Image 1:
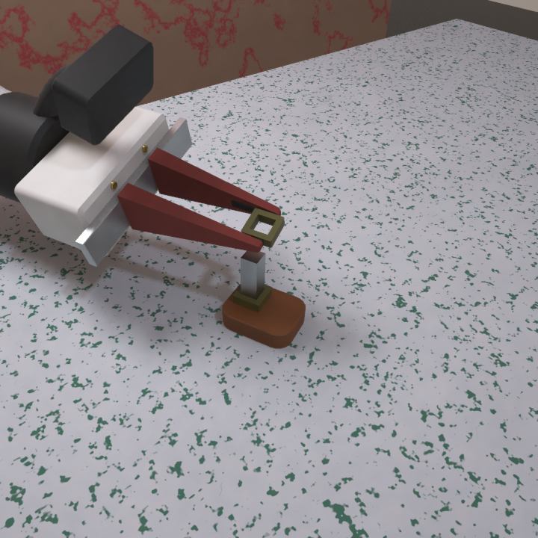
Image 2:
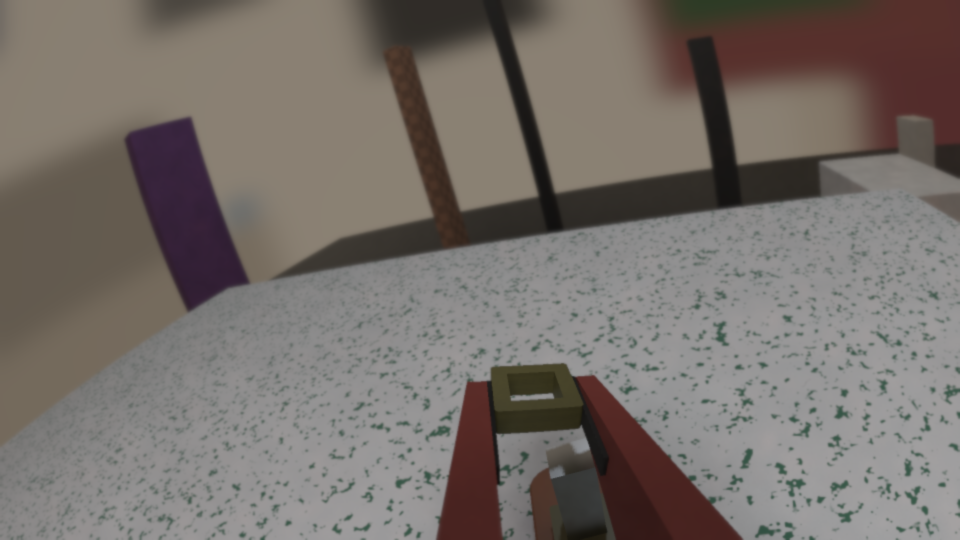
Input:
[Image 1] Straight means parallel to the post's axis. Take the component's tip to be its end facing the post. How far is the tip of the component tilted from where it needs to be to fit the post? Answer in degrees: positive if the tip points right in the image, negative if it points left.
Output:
+5°
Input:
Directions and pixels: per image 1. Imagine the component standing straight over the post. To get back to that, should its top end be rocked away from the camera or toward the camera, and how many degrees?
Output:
Away from the camera, 14 degrees.
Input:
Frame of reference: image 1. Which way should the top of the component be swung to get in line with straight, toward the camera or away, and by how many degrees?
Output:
Away from the camera, 14°
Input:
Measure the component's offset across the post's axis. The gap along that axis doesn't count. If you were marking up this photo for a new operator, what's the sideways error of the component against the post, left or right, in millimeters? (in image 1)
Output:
Right, 6.1 mm
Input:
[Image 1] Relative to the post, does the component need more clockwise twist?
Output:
Yes.
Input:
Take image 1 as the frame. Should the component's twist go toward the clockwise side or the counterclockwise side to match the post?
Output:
clockwise
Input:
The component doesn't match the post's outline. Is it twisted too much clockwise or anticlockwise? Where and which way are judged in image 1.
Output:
anticlockwise
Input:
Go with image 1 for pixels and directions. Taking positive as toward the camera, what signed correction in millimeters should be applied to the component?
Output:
+3.3 mm
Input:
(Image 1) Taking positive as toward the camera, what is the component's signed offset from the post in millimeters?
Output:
-3.3 mm
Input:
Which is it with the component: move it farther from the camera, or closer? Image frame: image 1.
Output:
Move it closer to the camera, 3.3 mm.
